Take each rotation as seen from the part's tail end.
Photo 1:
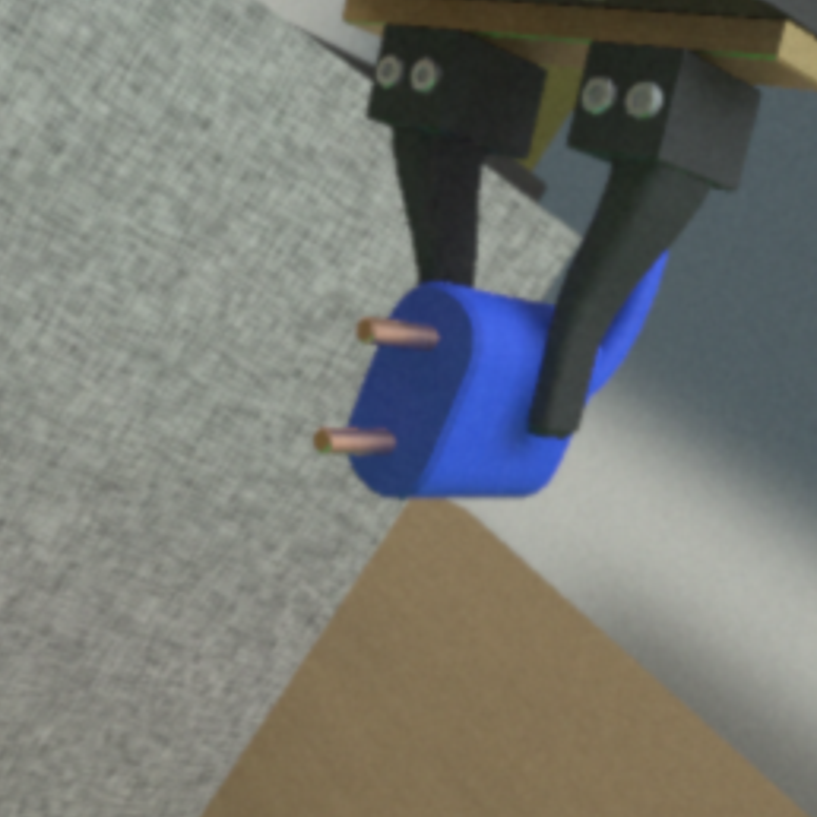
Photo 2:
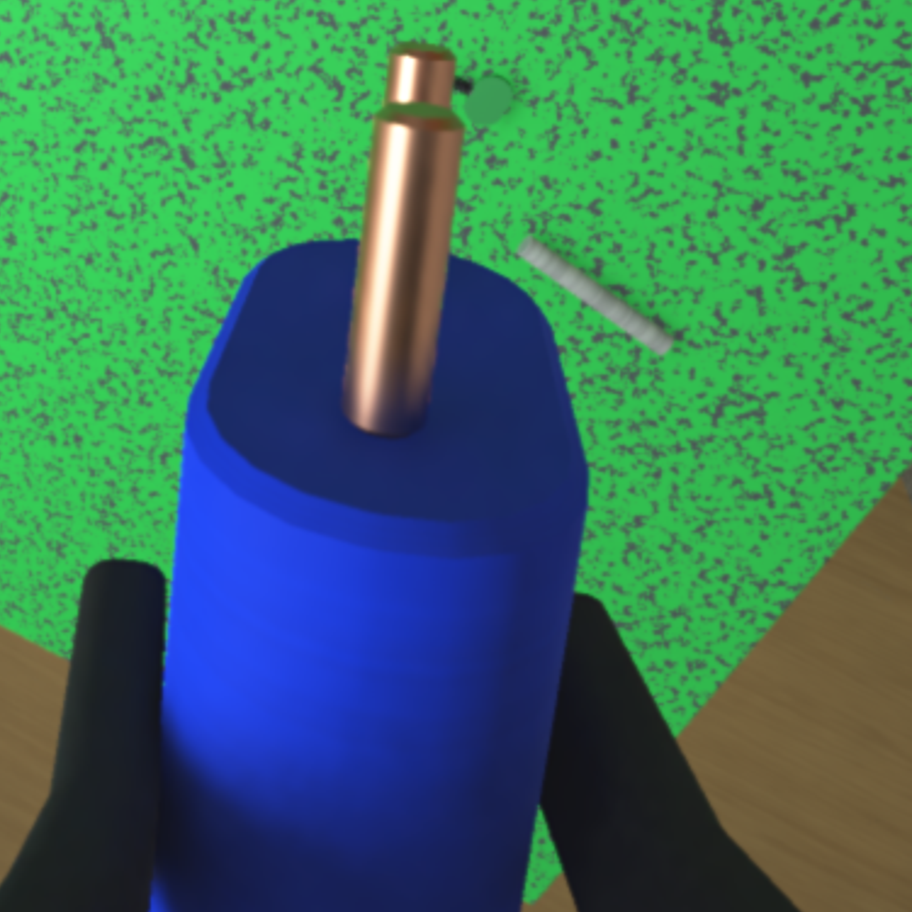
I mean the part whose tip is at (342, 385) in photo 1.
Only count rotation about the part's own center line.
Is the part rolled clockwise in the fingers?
no
